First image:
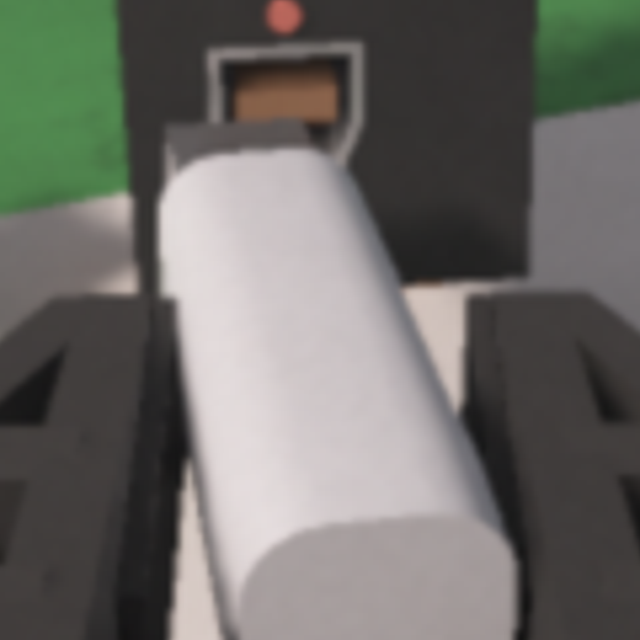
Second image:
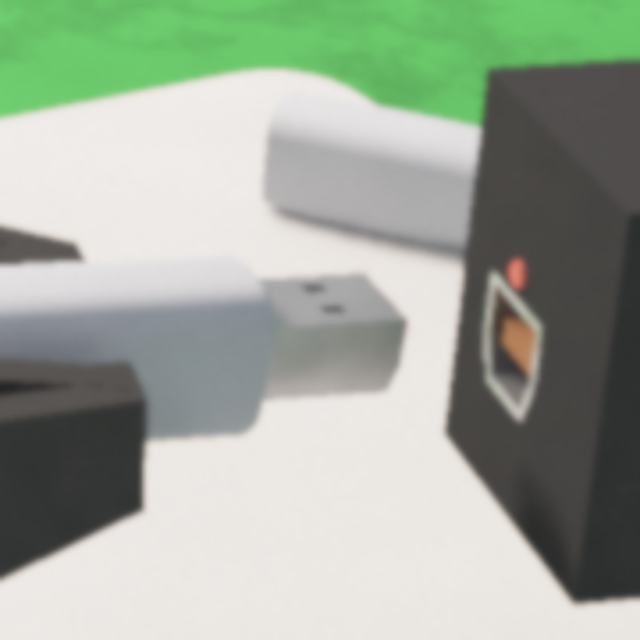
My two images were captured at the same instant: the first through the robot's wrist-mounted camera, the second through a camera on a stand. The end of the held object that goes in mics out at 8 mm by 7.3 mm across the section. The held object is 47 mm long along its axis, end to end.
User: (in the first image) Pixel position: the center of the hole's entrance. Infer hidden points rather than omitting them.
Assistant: [287, 111]

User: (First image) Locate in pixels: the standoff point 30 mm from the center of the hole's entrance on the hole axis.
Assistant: [324, 357]

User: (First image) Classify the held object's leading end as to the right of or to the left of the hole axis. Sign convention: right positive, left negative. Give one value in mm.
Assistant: -3.7

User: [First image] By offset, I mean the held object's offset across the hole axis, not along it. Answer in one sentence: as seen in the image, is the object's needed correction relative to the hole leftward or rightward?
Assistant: Its needed correction is rightward.

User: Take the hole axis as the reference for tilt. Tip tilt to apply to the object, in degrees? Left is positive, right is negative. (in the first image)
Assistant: -4.8°

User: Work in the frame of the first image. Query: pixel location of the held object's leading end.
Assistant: [234, 176]

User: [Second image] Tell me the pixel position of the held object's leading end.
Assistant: [382, 335]

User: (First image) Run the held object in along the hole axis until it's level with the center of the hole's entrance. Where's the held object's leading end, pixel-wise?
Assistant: [229, 112]

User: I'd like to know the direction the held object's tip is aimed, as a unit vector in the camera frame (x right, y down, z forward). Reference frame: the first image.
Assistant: [-0.15, -0.39, 0.91]

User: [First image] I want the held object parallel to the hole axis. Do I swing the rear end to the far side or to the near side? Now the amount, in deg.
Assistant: Far side, 3.0°

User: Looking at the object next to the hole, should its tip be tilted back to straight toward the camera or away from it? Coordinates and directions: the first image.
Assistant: Its tip should be tilted back toward the camera.

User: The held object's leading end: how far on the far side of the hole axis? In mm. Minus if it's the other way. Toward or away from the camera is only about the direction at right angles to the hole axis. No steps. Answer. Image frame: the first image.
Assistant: -0.4

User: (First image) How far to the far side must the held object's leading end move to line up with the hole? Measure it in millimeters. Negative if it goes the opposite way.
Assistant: 0.4

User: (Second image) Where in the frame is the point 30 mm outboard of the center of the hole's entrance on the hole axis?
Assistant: [146, 378]

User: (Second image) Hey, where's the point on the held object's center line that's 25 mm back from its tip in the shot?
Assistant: [88, 354]

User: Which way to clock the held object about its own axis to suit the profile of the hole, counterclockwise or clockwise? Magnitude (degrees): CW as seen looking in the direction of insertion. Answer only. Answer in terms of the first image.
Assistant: Counterclockwise, 0.7°

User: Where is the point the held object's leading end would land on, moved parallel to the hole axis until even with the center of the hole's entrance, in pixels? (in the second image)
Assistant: [492, 327]

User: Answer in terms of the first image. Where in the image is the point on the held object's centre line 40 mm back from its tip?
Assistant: [348, 558]

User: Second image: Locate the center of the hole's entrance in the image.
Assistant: [510, 350]

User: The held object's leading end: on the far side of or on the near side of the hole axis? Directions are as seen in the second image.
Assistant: Far side
